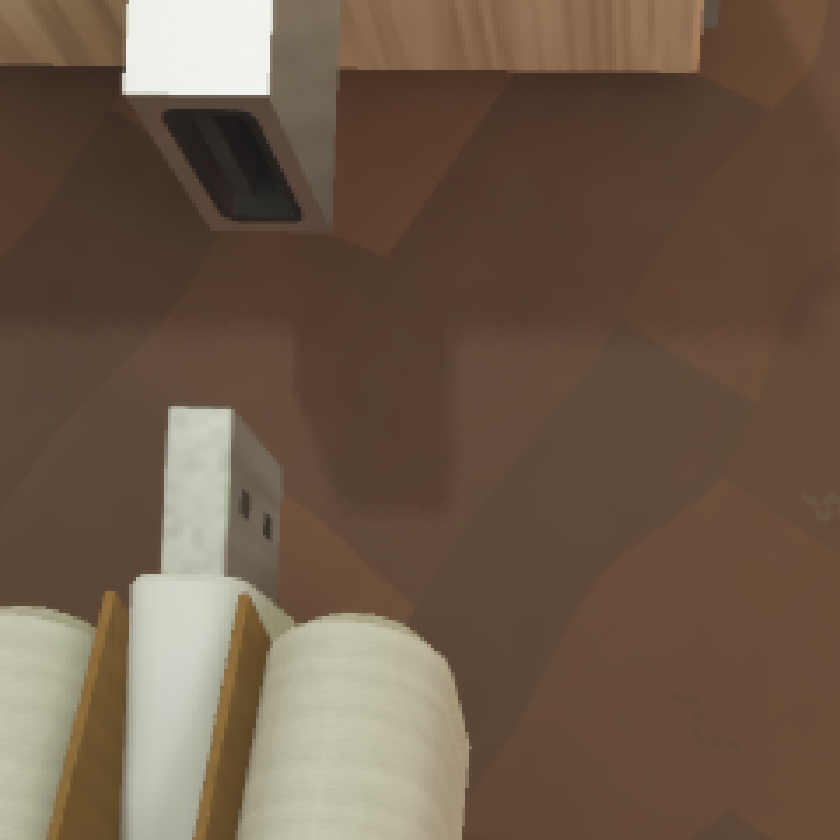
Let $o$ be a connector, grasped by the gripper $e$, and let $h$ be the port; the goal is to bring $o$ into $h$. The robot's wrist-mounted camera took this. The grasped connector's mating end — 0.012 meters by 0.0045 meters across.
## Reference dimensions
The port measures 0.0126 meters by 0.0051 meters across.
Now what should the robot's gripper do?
It's lined up and straight, so slide it straight in.

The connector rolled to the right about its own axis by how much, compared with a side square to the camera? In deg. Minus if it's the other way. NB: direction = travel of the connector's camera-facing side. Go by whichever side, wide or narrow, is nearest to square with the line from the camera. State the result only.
-19

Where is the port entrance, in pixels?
(237, 169)

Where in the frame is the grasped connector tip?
(228, 438)

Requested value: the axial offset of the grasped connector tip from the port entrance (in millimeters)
20.1

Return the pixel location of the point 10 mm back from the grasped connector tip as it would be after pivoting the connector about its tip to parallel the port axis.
(222, 574)

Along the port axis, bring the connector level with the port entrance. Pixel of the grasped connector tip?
(240, 168)
